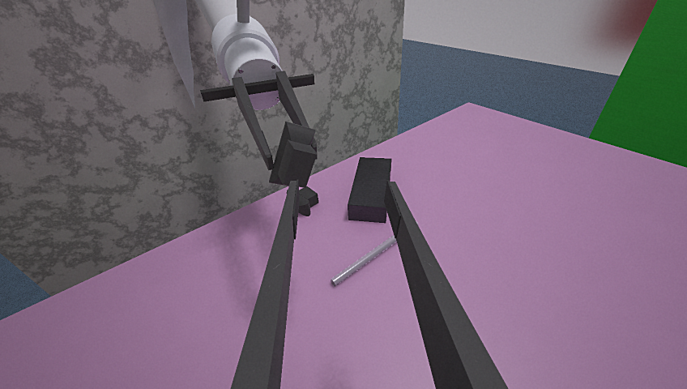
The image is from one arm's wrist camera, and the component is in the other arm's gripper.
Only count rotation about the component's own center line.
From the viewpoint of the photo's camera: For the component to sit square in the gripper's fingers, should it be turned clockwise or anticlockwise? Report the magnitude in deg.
26° anticlockwise
